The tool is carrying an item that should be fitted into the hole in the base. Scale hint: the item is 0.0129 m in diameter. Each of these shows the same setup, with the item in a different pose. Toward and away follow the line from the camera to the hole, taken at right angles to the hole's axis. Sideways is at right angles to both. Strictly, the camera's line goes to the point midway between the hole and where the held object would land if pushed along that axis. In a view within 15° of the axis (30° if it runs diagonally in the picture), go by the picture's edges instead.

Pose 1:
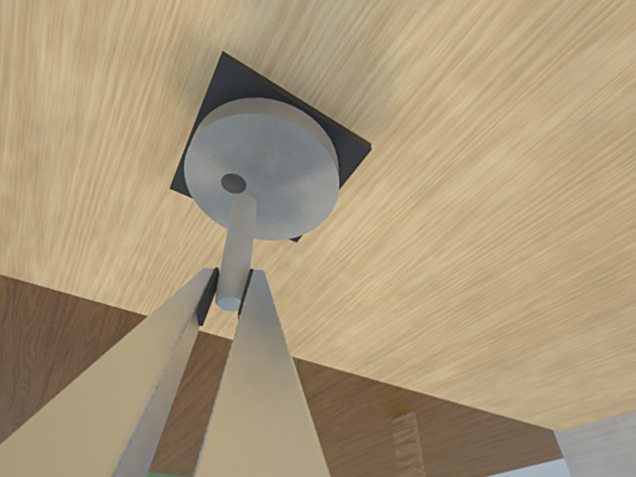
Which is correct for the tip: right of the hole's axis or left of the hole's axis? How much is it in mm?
8 mm right
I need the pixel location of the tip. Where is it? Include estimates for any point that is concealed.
(245, 202)

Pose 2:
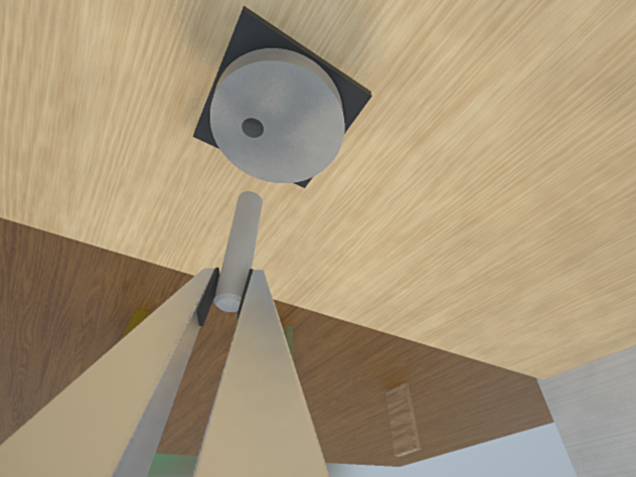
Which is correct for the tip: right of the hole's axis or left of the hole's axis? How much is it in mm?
4 mm right
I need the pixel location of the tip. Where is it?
(250, 199)

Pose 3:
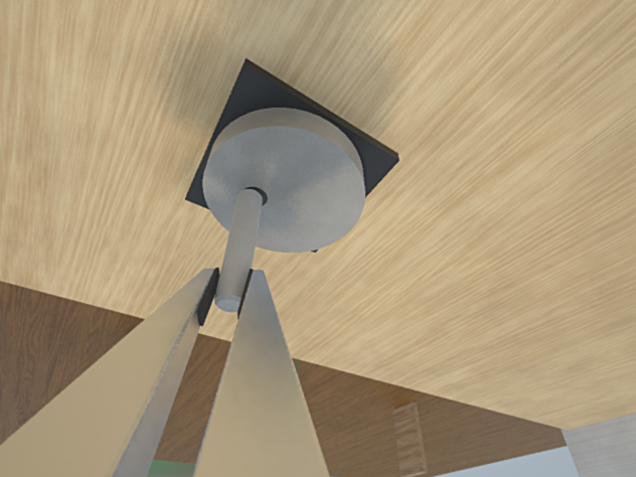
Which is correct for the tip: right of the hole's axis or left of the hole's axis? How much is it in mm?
2 mm left
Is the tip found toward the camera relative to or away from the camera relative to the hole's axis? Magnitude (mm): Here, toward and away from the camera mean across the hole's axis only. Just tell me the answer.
1 mm toward
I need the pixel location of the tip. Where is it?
(250, 196)

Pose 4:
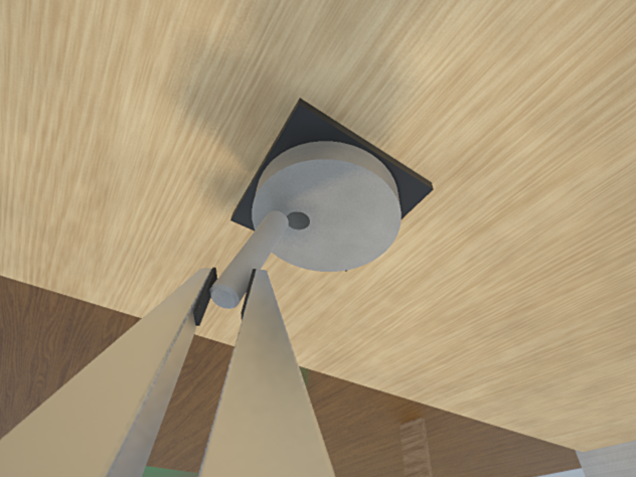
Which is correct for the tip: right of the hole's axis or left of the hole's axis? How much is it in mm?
11 mm left
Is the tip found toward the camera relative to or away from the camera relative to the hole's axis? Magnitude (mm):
4 mm toward
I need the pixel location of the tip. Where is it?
(278, 219)

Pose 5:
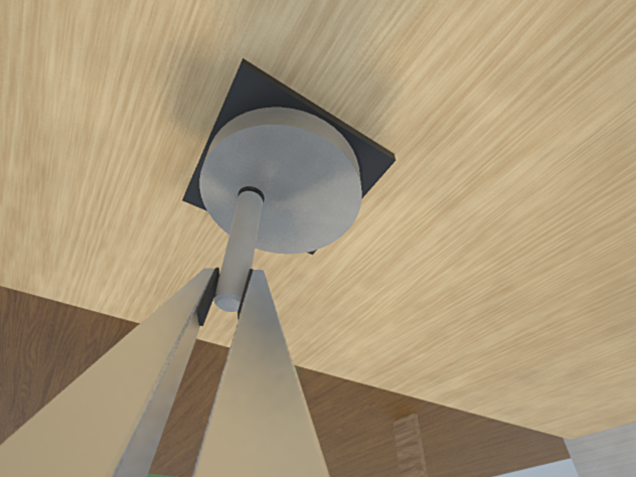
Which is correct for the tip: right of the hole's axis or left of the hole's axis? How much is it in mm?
0 mm
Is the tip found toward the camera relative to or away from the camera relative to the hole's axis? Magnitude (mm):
0 mm
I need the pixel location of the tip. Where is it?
(250, 199)

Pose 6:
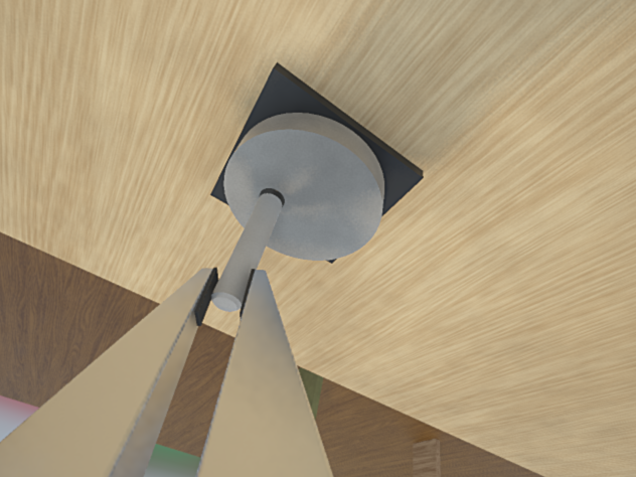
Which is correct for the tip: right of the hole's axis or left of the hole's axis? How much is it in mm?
0 mm
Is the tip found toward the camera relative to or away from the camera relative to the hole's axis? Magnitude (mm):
0 mm
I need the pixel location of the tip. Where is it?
(271, 201)
